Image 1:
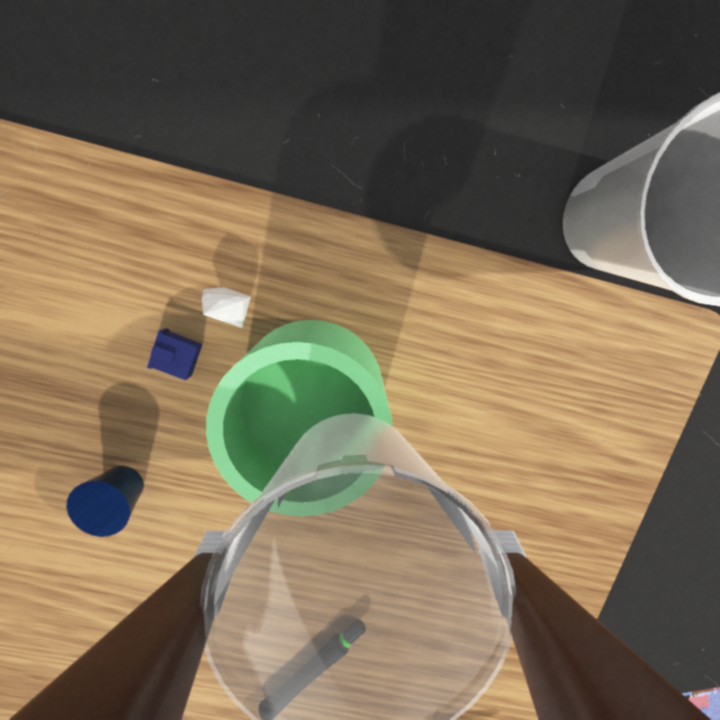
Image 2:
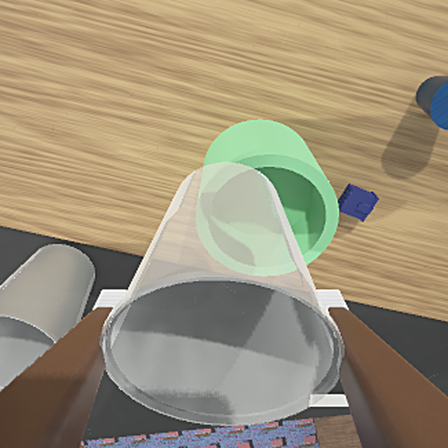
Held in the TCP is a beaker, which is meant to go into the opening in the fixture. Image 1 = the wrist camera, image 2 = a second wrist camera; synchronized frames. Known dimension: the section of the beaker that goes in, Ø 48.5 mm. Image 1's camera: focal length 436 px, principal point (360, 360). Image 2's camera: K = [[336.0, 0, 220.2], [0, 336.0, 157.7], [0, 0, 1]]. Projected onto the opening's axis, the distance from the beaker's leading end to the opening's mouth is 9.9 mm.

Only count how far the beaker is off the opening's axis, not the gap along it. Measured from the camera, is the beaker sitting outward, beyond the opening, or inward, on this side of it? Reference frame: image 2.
Inward

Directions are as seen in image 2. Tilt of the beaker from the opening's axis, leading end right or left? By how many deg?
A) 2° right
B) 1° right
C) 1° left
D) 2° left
A

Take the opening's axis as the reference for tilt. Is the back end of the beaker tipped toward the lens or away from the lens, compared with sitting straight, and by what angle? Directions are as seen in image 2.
Away from the lens, 5°

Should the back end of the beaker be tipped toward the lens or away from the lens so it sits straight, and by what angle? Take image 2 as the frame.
Toward the lens, 5°
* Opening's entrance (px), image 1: (299, 433)
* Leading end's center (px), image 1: (352, 476)
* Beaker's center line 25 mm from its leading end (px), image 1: (354, 508)
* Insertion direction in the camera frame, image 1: [-0.02, -0.23, 0.97]
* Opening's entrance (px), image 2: (266, 220)
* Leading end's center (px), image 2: (226, 207)
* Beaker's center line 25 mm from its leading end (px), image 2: (225, 245)
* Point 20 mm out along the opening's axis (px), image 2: (271, 245)
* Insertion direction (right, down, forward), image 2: [0.02, -0.39, 0.92]
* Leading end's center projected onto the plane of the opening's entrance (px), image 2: (226, 197)
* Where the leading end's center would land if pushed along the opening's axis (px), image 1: (352, 464)
